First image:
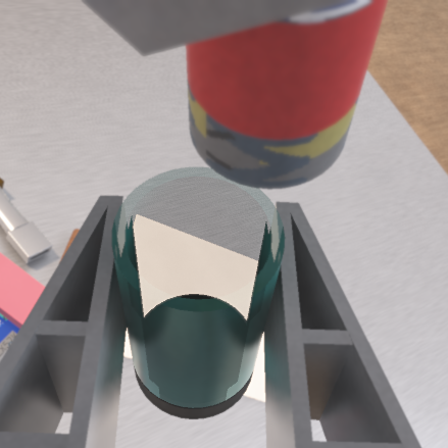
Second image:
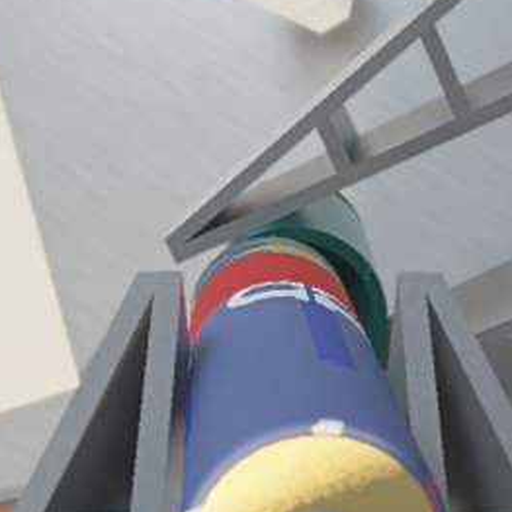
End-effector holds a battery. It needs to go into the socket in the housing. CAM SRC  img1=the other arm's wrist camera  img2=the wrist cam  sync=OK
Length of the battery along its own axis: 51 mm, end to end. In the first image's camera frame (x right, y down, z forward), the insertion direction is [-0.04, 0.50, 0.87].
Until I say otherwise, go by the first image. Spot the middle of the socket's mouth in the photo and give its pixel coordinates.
x=198, y=234
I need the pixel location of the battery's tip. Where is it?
x=267, y=126
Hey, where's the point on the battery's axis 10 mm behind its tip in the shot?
x=278, y=41
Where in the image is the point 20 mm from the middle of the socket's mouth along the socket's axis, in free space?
x=203, y=109
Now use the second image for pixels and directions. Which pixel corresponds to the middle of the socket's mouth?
x=294, y=321
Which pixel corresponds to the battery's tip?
x=268, y=313
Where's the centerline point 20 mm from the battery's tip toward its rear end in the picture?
x=282, y=380
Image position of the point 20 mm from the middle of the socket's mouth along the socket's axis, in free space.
x=294, y=376
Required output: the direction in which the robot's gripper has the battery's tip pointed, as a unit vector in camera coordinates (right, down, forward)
[-0.08, -0.32, 0.94]
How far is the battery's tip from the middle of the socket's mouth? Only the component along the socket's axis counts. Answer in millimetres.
19 mm
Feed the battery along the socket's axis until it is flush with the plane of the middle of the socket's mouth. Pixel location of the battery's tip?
x=271, y=270
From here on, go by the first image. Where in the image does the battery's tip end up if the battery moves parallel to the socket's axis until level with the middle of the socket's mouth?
x=249, y=238
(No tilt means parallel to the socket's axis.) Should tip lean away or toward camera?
toward
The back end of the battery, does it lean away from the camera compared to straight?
No
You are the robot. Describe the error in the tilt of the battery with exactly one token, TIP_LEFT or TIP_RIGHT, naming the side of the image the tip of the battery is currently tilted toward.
TIP_RIGHT
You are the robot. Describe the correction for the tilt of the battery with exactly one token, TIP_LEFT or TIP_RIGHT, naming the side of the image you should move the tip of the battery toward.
TIP_LEFT
